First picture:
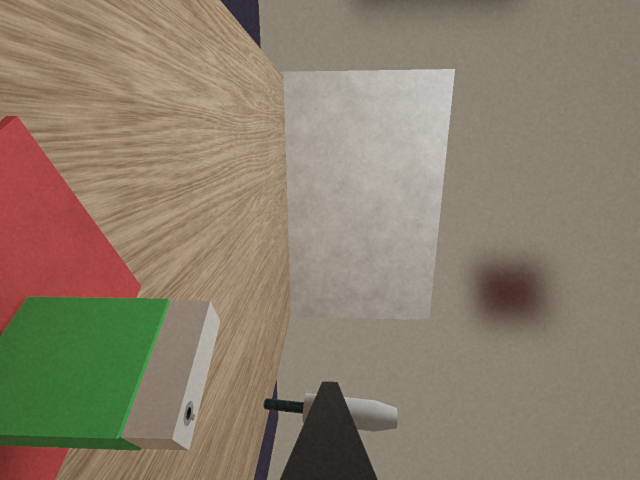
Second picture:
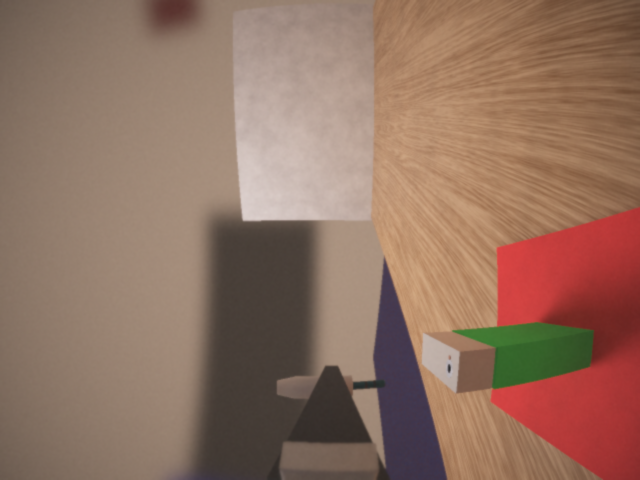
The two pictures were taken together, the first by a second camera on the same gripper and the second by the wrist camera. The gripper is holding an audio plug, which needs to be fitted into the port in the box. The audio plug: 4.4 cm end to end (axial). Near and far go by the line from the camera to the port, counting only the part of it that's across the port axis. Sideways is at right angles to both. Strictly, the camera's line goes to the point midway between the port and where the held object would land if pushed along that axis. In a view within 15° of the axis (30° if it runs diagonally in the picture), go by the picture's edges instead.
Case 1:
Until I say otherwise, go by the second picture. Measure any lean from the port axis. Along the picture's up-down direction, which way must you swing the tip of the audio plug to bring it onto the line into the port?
Downward
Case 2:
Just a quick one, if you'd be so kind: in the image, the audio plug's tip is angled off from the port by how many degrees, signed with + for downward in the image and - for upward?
-3.0°
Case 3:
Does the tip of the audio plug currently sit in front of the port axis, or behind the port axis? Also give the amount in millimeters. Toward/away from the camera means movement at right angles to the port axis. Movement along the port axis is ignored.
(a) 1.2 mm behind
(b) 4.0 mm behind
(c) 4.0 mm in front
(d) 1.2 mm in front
b
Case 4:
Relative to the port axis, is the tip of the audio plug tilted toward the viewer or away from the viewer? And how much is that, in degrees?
4.0° away
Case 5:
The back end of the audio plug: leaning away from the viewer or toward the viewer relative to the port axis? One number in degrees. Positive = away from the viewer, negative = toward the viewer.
-4.0
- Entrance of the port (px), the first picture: (188, 413)
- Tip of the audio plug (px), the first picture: (264, 403)
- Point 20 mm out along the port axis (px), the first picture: (244, 415)
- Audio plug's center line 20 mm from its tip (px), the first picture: (322, 410)
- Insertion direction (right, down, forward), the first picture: [-1.00, -0.01, 0.05]
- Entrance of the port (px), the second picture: (449, 368)
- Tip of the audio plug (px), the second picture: (384, 383)
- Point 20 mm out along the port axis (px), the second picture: (404, 371)
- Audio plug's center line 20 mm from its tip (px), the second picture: (336, 386)
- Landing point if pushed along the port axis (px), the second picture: (446, 379)
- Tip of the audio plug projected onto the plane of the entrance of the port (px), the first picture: (185, 401)
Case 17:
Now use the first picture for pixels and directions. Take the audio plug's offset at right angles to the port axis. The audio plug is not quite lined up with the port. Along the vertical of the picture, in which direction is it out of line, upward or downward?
Upward
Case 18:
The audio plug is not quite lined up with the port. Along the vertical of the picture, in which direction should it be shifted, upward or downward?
Downward
